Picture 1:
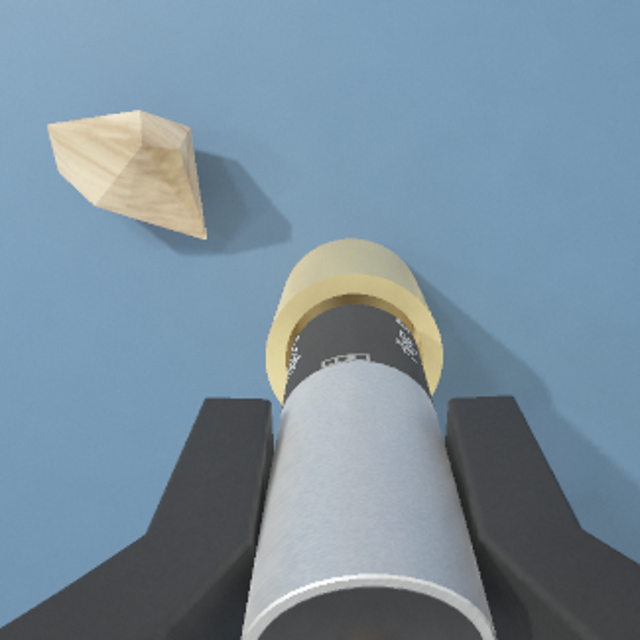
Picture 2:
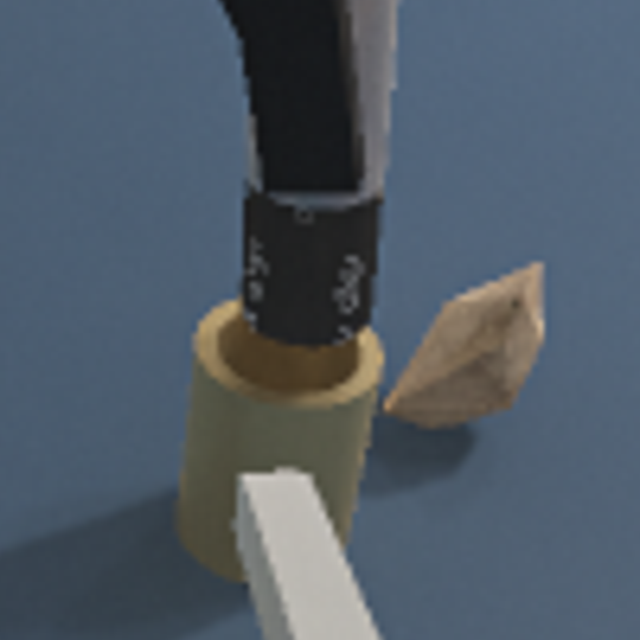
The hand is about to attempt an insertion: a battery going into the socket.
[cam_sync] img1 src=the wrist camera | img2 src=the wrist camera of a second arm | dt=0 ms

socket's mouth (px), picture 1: (354, 359)
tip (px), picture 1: (355, 364)
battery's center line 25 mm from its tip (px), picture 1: (358, 433)
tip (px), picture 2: (306, 310)
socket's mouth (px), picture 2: (289, 348)
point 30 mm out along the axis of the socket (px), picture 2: (312, 188)
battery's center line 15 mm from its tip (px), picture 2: (311, 229)
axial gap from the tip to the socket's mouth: 7.8 mm
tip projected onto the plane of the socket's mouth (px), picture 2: (300, 350)
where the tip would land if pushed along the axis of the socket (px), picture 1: (354, 350)
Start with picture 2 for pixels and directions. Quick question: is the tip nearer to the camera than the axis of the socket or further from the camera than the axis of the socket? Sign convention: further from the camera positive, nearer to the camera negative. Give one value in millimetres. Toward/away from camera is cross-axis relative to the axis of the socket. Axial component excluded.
-0.1
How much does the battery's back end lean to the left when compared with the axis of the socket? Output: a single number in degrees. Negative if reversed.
+4
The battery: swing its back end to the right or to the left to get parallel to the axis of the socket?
right
